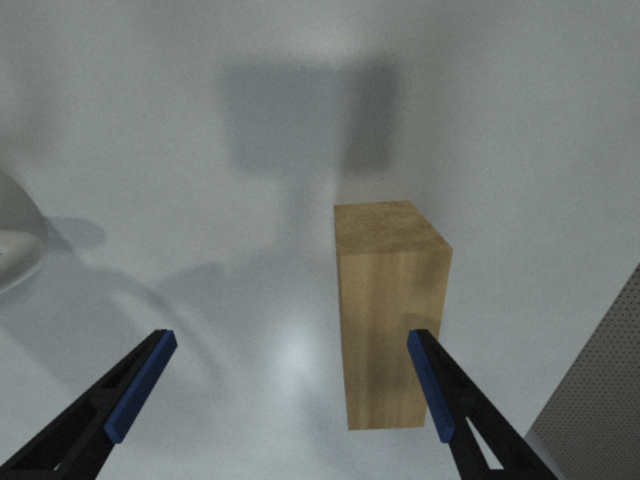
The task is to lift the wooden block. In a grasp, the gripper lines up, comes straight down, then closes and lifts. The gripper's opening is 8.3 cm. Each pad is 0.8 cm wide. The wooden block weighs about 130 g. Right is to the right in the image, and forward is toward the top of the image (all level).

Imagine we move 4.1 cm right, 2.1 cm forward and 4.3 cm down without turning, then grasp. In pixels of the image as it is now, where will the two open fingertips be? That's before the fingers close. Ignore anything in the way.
[296, 233] and [475, 233]

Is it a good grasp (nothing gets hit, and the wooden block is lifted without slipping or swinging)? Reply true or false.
true

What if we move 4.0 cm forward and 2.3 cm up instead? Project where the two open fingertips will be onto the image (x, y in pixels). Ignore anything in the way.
[85, 282] and [462, 282]

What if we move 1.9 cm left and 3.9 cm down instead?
[174, 275] and [344, 275]

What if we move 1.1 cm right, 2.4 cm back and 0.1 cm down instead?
[219, 377] and [426, 377]

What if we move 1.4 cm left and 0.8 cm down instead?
[150, 320] and [365, 320]

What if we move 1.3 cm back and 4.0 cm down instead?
[218, 296] and [381, 296]

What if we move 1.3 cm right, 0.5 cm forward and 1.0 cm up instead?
[200, 350] and [460, 350]
